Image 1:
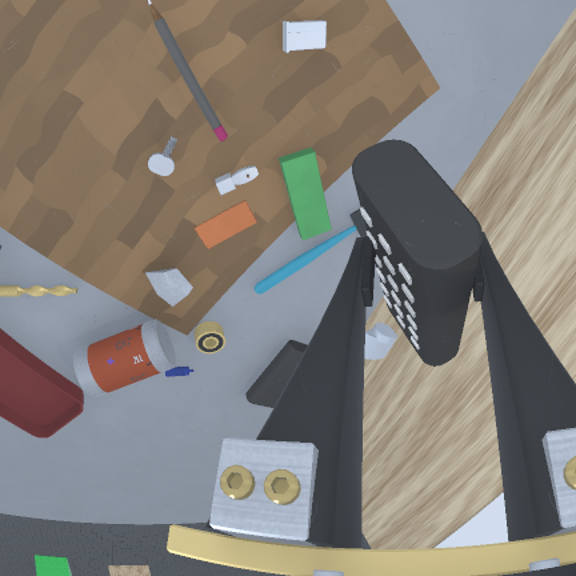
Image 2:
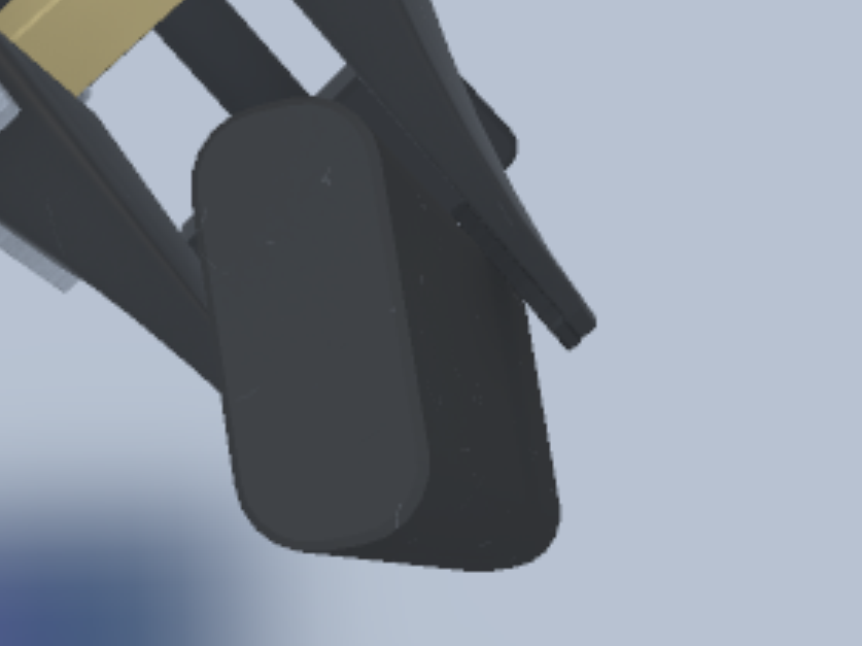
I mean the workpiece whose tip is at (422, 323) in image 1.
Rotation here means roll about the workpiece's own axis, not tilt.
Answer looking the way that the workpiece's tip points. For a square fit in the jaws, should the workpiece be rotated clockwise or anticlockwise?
Clockwise
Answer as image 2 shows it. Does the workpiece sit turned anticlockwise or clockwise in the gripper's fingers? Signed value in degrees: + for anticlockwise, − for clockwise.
-30
